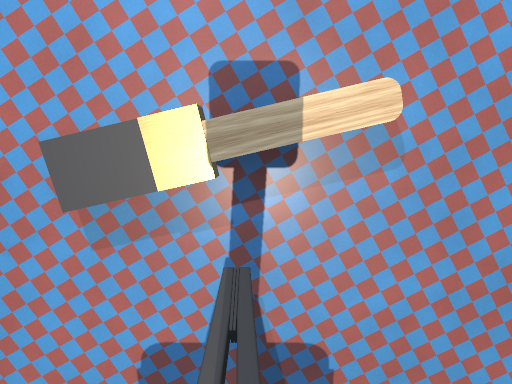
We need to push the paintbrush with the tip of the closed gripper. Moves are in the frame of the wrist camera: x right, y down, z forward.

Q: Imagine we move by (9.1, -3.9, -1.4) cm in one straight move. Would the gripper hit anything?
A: No.

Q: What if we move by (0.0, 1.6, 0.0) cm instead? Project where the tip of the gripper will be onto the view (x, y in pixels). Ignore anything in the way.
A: (237, 308)

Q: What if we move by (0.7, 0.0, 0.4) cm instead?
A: (252, 272)

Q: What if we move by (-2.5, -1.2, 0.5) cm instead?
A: (188, 247)

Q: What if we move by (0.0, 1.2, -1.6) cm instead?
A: (234, 312)

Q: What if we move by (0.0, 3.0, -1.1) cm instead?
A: (235, 348)

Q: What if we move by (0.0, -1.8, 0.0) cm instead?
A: (237, 237)
